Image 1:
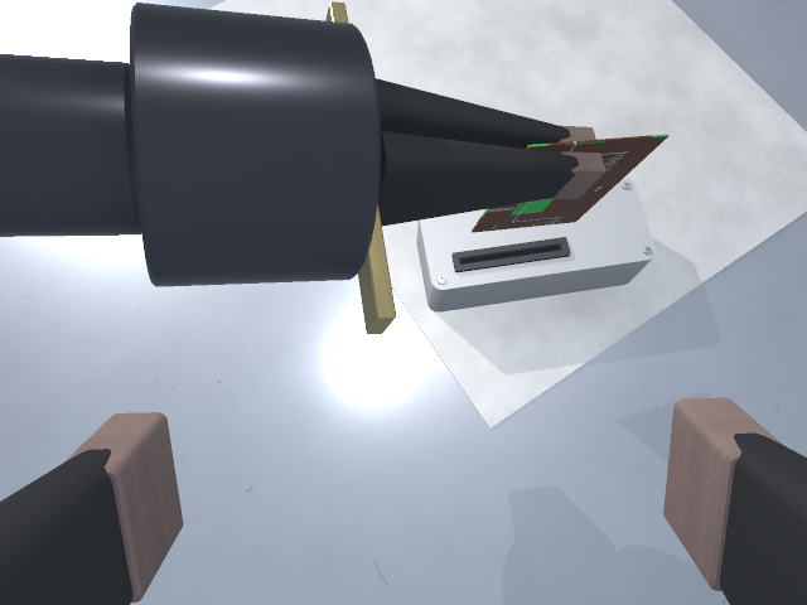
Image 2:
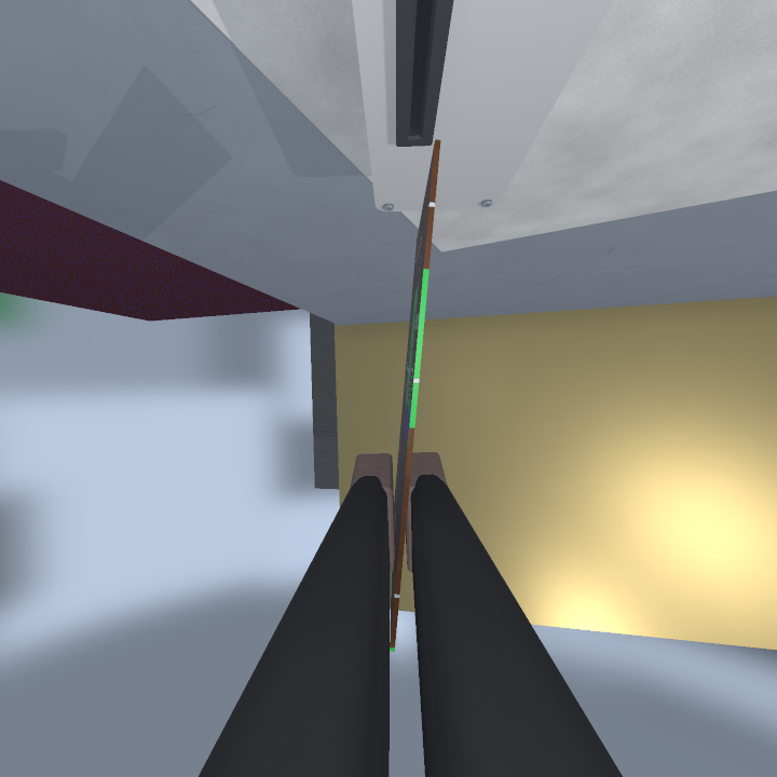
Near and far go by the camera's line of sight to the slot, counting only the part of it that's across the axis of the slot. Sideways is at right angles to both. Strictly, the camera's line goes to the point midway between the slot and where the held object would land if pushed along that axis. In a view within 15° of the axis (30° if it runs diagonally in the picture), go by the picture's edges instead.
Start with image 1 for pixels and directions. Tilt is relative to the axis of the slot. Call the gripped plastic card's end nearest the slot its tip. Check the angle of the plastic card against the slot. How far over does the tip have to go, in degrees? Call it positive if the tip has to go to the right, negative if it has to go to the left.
+8°
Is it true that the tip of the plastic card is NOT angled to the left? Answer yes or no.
no
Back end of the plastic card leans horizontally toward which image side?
Right
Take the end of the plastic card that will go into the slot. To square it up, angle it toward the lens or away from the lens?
Toward the lens
